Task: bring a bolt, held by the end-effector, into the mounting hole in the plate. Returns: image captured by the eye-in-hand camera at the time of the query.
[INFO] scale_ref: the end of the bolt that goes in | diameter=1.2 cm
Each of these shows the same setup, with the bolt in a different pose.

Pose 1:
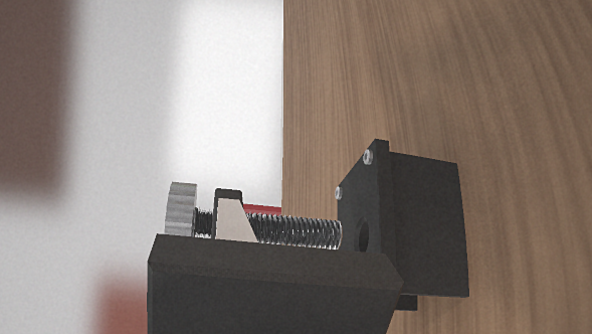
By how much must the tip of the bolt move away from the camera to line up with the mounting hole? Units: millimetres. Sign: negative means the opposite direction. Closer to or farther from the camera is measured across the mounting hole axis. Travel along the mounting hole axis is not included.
0.0
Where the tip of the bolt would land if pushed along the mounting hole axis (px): (361, 237)

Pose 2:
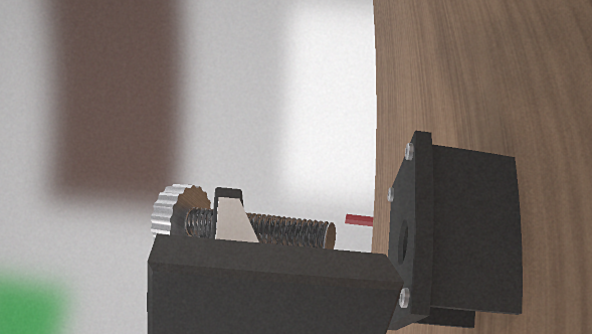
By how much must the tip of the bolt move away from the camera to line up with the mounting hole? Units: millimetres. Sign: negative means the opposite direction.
8.0
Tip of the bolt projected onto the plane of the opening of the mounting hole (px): (406, 248)

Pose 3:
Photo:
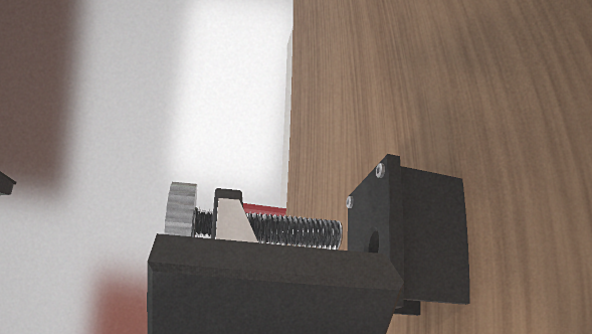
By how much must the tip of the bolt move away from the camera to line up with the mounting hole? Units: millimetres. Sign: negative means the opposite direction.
9.9
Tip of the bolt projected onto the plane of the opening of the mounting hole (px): (380, 241)

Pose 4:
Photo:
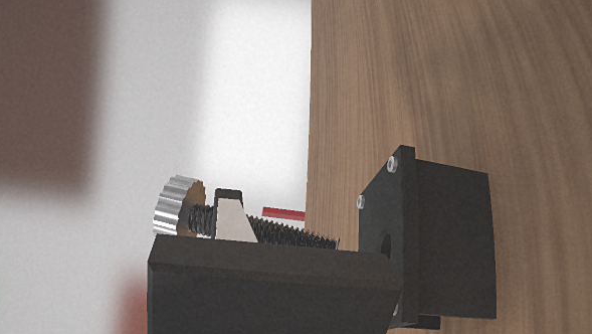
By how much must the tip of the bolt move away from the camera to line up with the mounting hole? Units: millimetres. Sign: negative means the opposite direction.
-0.5
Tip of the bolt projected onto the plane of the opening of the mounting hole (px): (381, 258)

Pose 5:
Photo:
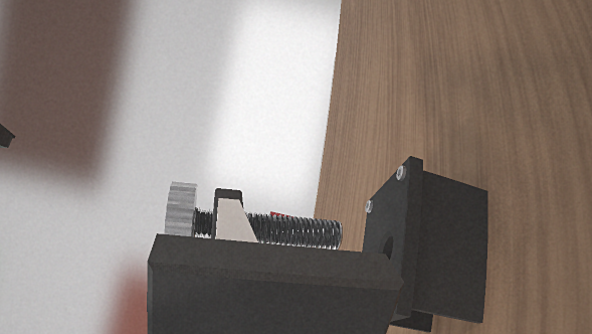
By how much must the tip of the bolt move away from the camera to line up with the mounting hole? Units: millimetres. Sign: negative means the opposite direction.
0.7
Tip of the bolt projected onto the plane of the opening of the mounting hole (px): (386, 247)

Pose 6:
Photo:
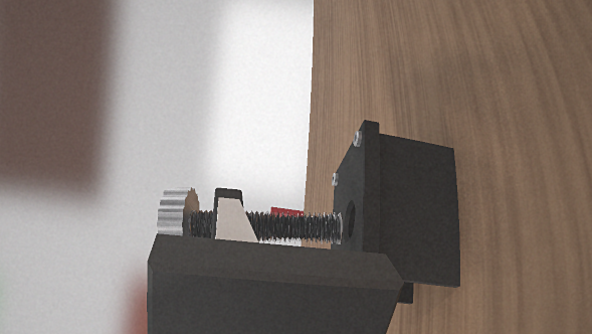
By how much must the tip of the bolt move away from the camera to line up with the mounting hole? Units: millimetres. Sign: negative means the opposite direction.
5.8
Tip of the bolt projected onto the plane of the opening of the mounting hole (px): (351, 229)

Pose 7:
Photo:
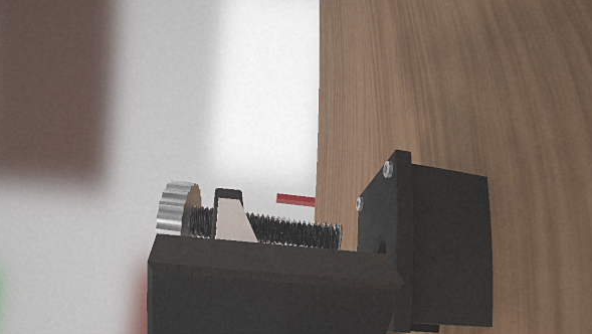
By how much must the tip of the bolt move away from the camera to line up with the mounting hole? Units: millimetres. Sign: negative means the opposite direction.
-4.0
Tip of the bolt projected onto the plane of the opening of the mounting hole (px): (376, 244)

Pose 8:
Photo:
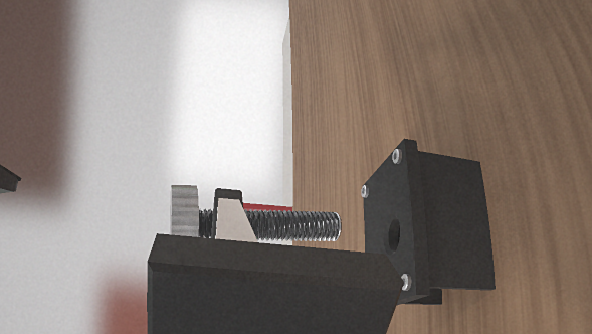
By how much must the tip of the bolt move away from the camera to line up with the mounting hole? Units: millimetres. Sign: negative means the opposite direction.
-2.8
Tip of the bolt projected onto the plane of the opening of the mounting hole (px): (389, 231)
